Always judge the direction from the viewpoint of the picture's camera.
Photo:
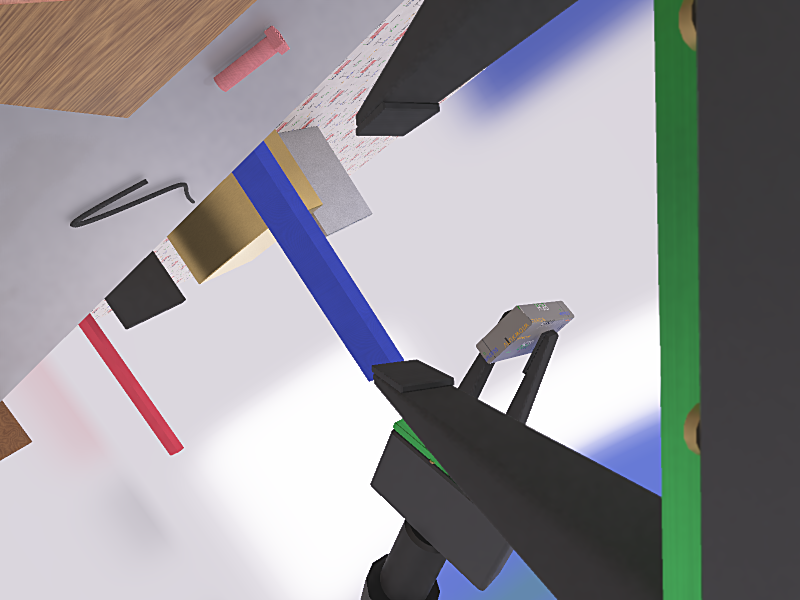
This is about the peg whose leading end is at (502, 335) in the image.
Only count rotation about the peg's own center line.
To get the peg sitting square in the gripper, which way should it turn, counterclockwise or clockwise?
counterclockwise

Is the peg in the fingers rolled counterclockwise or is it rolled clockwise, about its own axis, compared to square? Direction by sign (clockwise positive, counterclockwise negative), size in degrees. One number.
19
